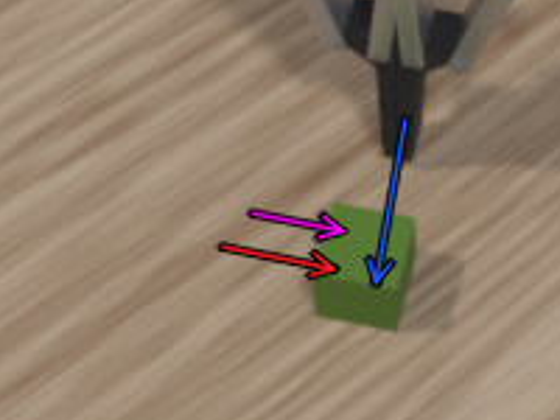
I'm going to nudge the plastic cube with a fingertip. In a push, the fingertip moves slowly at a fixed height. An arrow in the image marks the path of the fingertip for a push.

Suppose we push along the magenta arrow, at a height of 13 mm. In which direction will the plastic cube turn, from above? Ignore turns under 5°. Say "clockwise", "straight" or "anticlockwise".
clockwise

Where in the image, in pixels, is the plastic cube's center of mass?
[365, 267]

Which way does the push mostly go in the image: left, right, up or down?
right
